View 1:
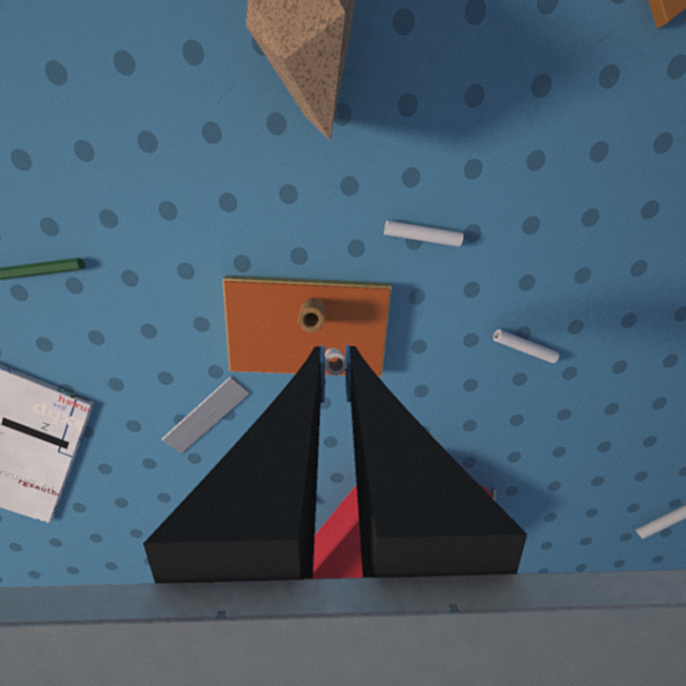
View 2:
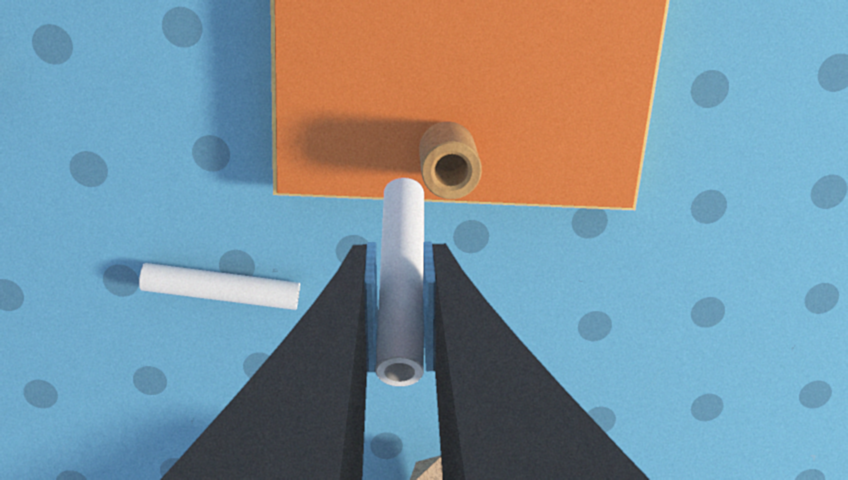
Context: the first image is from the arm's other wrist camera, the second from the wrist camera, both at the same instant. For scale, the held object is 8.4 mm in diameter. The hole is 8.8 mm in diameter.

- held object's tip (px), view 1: x=333, y=356
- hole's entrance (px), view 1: x=311, y=320
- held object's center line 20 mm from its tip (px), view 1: x=334, y=359
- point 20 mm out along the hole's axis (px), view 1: x=309, y=332
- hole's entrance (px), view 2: x=451, y=171
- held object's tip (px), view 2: x=403, y=193
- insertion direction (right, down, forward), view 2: [-0.02, -0.38, 0.93]
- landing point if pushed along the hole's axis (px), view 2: x=402, y=146
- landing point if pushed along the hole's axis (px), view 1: x=333, y=330
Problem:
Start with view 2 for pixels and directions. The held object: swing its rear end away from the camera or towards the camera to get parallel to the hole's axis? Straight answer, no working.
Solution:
towards
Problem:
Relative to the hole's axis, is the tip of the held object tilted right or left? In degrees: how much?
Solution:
4° right
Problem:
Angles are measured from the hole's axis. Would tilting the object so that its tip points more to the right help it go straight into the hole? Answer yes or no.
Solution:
no
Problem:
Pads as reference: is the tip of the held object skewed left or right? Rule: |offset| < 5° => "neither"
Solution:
neither
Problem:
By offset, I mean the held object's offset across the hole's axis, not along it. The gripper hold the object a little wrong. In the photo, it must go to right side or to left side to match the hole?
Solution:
Right side
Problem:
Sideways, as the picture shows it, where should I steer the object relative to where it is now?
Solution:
Further right
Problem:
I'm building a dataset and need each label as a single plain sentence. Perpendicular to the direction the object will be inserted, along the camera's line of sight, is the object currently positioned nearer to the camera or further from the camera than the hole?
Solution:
It is positioned nearer to the camera.
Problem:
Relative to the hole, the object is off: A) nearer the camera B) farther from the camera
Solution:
A
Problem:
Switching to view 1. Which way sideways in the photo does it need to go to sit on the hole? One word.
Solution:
left
